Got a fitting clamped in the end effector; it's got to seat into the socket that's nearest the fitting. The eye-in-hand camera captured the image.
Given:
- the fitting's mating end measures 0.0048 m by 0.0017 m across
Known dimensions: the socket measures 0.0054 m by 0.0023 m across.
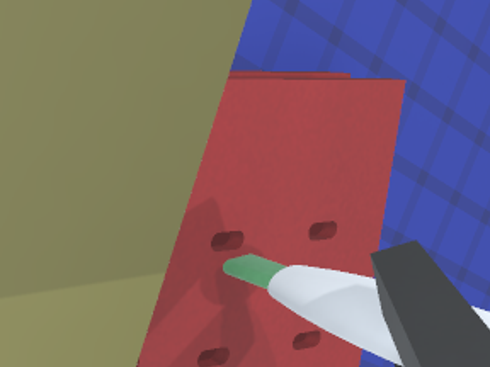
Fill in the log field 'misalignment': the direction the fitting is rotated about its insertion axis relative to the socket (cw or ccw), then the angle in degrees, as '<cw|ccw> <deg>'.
ccw 9

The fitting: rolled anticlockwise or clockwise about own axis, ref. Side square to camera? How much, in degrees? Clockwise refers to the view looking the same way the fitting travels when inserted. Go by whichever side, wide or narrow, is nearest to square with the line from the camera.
Anticlockwise, 28 degrees

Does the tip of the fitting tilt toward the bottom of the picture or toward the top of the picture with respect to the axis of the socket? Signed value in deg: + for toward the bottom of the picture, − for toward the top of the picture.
-1

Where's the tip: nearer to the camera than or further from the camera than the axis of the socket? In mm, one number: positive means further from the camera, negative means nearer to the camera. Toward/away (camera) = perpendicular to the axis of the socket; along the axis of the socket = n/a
1

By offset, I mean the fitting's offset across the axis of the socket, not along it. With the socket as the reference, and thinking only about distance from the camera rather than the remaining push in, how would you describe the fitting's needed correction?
Closer to the camera

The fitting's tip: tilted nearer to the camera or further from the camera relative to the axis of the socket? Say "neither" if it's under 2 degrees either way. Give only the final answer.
Further

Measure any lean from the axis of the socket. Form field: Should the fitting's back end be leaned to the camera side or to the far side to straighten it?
The back end should be leaned 5° to the far side.

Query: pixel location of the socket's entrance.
[227, 241]

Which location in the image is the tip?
[238, 263]

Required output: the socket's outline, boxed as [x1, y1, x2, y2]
[211, 230, 244, 251]

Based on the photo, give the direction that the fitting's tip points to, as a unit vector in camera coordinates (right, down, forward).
[-0.48, -0.29, 0.83]

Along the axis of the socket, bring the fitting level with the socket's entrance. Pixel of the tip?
[225, 259]

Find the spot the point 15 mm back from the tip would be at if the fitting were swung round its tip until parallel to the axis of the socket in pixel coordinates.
[340, 296]

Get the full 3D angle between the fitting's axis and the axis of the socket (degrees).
6 degrees
